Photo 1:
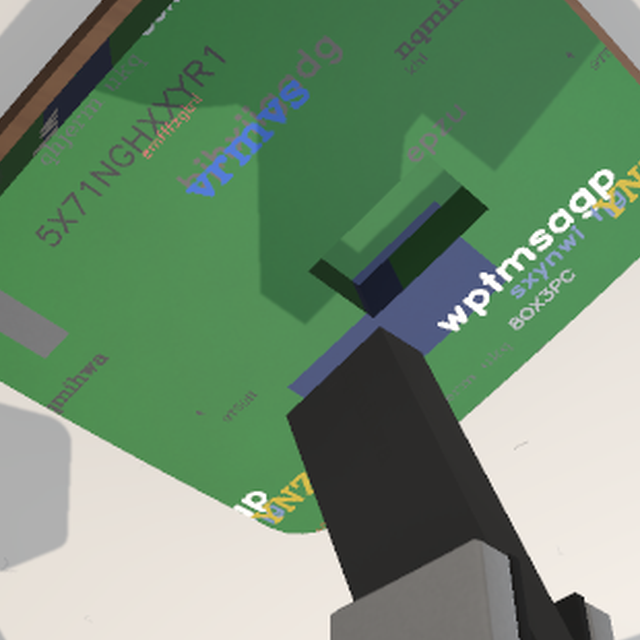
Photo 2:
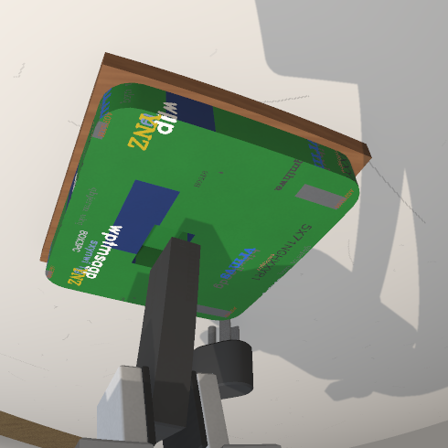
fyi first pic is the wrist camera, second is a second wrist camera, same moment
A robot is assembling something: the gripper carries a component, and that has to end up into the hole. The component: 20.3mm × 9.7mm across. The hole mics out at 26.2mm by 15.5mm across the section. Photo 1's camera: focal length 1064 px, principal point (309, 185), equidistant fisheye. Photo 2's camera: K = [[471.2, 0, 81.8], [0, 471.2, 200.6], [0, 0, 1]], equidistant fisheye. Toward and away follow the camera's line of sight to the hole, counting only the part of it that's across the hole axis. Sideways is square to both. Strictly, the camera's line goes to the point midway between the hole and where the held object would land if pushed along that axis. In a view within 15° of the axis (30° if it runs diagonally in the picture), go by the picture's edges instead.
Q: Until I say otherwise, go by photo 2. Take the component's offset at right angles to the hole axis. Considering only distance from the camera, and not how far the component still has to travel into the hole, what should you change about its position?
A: Move it farther from the camera

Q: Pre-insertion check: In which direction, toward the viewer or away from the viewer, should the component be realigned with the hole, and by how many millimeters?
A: Away from the viewer, 18 mm

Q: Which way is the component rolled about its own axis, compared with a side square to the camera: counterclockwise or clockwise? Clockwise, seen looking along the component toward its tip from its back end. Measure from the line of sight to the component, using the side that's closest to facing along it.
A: clockwise
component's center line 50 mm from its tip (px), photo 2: (157, 405)
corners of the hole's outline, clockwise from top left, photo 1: (307, 271), (427, 154), (489, 208), (373, 318)
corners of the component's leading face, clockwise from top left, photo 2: (172, 236), (198, 244), (175, 275), (152, 268)
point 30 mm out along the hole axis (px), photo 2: (158, 321)
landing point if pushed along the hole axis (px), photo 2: (174, 220)

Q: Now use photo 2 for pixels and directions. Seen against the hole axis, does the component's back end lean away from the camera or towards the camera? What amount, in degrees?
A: towards, 2°

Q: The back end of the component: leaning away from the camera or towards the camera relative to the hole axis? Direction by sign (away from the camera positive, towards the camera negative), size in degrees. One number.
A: -2
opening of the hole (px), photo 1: (399, 239)

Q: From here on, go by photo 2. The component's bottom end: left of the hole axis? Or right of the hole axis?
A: right

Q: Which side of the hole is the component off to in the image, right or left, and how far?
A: Right, 4 mm
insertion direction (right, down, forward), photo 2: [0.13, -0.75, 0.65]
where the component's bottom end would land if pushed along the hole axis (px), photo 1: (329, 322)
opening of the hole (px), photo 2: (161, 249)
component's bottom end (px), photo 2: (174, 257)
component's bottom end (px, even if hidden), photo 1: (352, 381)
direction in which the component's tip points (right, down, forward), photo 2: [0.19, -0.73, 0.66]

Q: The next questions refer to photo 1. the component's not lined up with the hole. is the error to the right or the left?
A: to the left
